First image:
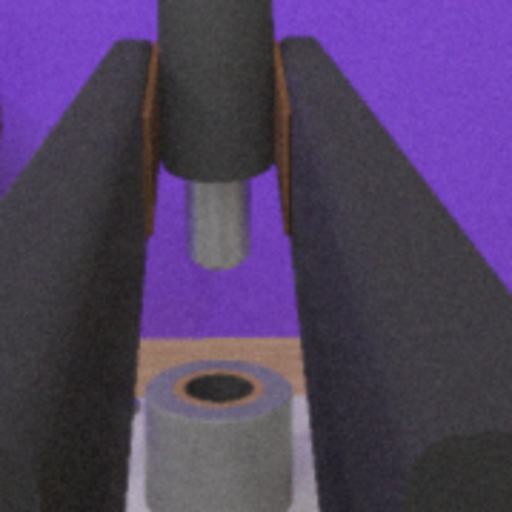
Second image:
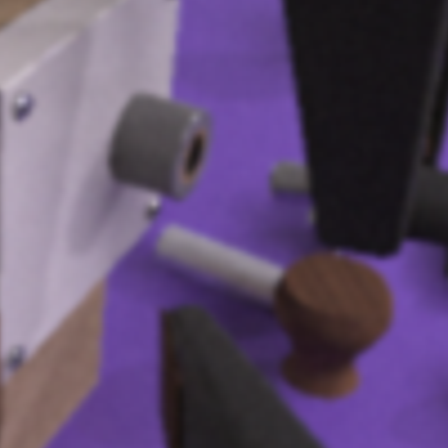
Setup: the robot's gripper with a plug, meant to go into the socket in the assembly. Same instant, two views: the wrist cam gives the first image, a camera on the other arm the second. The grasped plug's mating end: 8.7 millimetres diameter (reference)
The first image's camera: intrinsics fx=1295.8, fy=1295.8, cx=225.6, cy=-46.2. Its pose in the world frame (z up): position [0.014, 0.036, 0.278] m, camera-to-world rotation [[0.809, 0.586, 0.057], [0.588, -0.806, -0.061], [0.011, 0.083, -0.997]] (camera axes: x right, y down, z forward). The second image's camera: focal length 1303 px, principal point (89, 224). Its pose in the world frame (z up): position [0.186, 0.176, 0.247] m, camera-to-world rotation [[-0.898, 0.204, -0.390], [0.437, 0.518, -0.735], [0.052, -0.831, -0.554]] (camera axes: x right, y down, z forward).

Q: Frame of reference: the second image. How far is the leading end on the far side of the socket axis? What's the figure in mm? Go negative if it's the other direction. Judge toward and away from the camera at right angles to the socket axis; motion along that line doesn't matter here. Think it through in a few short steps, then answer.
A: The second image: leading end at (273, 180), socket at (194, 156)
The first image: leading end at (218, 259), socket at (218, 388)
Let g be the gap along the axis, d the offset away from the second image's camera, and s the offset downward in the second image
s ≈ -0.1 mm
In the second image it looks 16.8 mm out along the axis: 0.95 g + 0.31 d = 16.8
In the first image it looks 0.0 mm across the axis (right is positive): -0.85 d + 0.53 s = 0.0
Solving: g = 17.7 mm, d = -0.1 mm
So: -0.1
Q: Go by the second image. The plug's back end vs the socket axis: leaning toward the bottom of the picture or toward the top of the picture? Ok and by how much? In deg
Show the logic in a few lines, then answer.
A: Leading end at (273, 180)
30 mm back along its center line: (419, 204)
If it were straight, that would be at (416, 224)
The difference has a component of 19.8 px toward the top of the picture
At about 5.15 px/mm, that's 19.8 / 5.15 = 3.8 mm
Its back end leans asin(3.8 / 30) = 7° that way, so its leading end points toward the bottom of the picture
So: 7 degrees up
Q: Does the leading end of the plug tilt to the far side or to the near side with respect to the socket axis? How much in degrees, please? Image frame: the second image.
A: 4 degrees to the far side
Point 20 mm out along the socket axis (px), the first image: (218, 242)
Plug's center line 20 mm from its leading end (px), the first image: (217, 117)
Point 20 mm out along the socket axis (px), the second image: (283, 183)
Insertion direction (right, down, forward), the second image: [-0.88, -0.30, 0.36]
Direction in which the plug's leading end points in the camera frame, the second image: [-0.89, -0.17, 0.43]
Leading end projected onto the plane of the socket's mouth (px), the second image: (194, 155)
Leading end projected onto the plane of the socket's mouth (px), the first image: (219, 388)
